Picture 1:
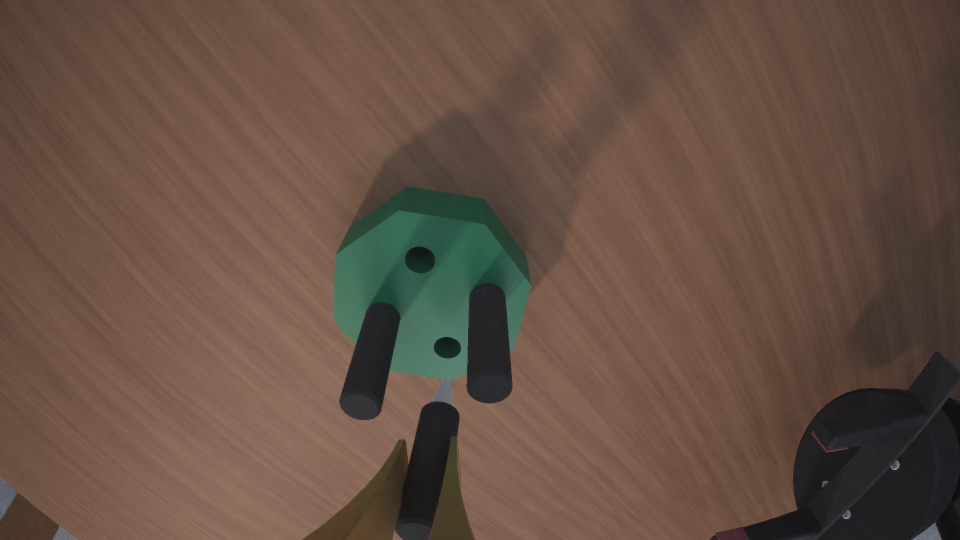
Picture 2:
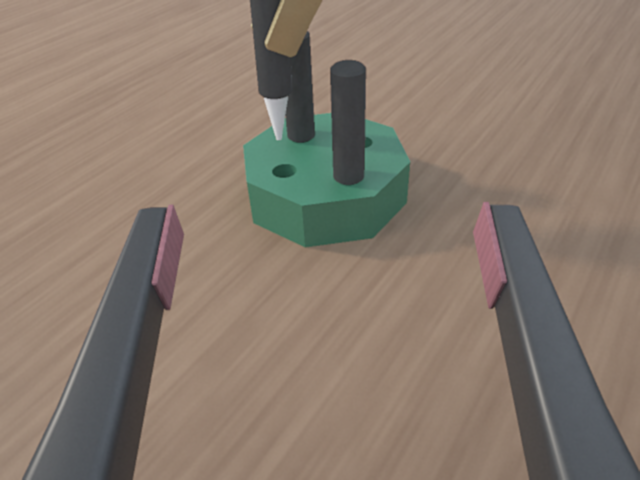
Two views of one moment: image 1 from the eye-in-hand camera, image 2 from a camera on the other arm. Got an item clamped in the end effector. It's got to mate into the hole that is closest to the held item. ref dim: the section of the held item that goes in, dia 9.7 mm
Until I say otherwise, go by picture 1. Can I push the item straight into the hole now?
Not yet. Tilt the item's tail end 4° right and 2° away from the camera, pivoting on its tip. Move the item 1 mm left and 1 mm toward the camera. Then push it straight in.
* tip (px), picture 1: (447,377)
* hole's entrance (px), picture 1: (447,347)
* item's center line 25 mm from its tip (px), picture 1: (438,425)
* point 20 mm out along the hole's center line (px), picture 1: (444,382)
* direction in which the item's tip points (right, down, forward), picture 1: [0.07, -0.46, 0.88]
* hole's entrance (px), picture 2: (284,170)
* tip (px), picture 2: (279,139)
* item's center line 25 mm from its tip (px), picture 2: (274,79)
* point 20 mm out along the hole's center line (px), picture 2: (280,129)
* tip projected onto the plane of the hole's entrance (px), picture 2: (282,172)
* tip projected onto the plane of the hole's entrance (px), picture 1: (449,349)

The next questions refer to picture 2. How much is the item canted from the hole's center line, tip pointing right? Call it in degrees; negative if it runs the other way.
-1
